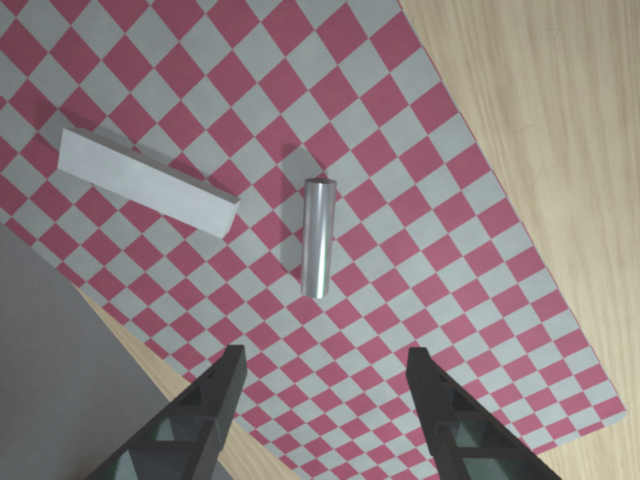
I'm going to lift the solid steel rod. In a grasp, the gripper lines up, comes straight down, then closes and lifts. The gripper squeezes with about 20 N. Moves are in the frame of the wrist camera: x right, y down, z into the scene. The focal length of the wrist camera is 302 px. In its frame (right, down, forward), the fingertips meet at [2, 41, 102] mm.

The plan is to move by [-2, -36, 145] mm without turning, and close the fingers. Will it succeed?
No.

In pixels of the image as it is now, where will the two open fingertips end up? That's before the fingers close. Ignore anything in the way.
[287, 245] and [353, 246]

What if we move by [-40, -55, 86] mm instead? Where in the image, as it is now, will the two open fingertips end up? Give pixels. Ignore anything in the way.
[216, 215] and [302, 216]

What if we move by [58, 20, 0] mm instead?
[416, 416] and [579, 420]
